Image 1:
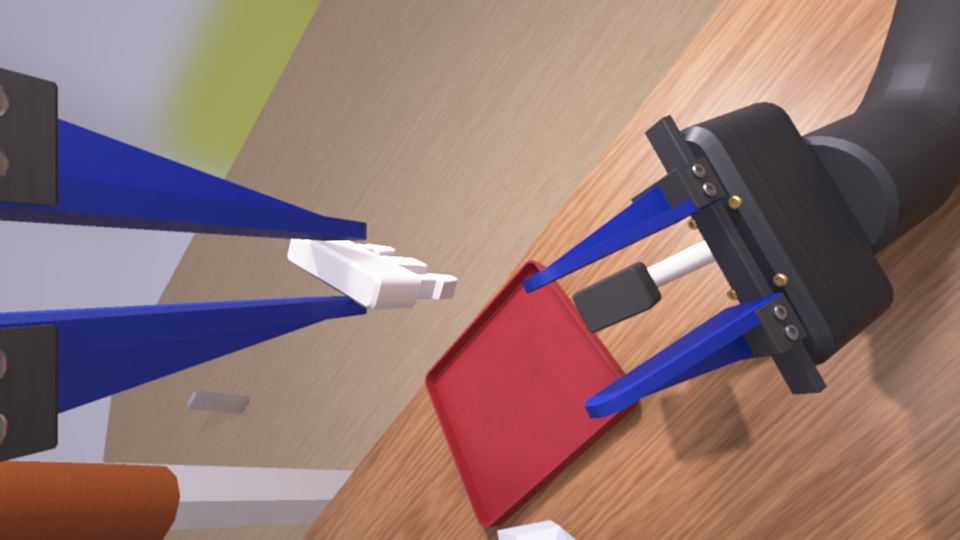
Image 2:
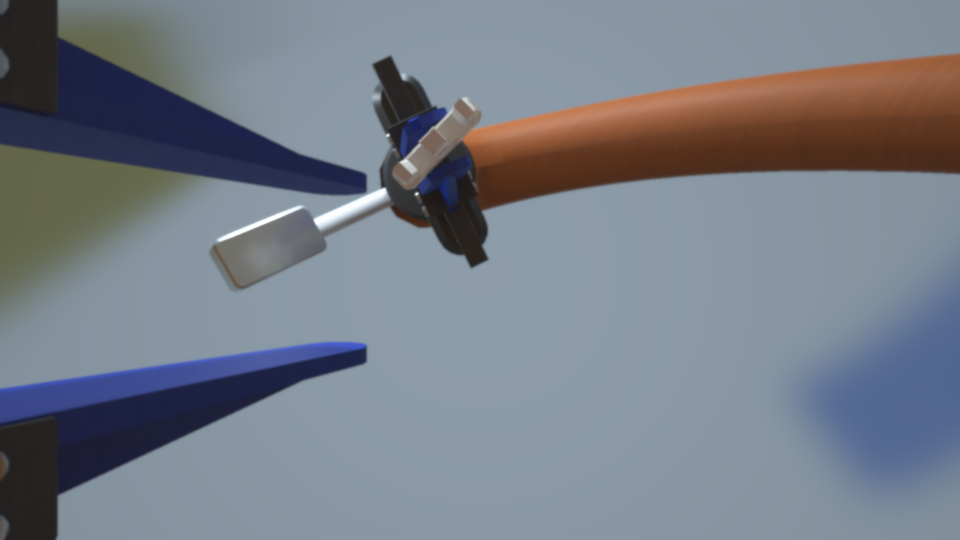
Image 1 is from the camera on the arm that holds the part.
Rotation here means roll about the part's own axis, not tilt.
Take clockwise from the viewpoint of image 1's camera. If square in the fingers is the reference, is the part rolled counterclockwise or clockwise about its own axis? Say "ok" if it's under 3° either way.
Clockwise
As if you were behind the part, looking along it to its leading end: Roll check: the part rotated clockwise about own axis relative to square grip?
Yes
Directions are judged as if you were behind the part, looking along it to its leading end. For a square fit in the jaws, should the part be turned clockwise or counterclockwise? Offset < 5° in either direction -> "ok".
Counterclockwise
